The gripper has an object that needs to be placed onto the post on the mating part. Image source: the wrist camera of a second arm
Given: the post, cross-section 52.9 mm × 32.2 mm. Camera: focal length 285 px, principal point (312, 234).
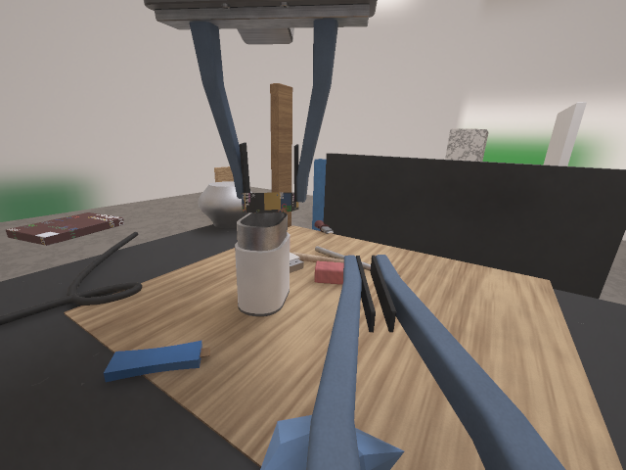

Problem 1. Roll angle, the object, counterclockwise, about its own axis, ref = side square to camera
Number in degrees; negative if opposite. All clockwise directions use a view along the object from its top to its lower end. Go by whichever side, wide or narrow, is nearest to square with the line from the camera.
-16.1
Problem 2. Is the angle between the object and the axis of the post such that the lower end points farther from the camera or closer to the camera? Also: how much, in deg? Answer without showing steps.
Closer, 10.3°
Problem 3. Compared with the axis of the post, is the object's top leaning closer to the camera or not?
No
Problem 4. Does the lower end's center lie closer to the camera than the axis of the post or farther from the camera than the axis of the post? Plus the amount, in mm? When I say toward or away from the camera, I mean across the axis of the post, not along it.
Unclear from this view: somewhere between 1 mm closer and 12 mm farther. I'd look again from closer, or from another side.
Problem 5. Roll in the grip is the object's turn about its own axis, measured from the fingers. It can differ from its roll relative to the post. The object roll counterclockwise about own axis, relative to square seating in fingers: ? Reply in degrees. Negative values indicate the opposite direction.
-0.3
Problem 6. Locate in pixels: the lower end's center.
(272, 210)
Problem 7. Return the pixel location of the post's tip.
(263, 218)
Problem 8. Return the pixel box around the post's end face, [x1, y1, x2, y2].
[236, 210, 287, 227]
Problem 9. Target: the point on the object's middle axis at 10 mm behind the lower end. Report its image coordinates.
(272, 197)
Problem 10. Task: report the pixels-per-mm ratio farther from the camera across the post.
0.3
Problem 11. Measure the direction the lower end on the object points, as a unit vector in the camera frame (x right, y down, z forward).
[0.01, 0.99, 0.14]
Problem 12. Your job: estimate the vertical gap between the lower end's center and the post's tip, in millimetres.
6 mm
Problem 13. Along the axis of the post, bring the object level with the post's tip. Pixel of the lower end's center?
(272, 217)
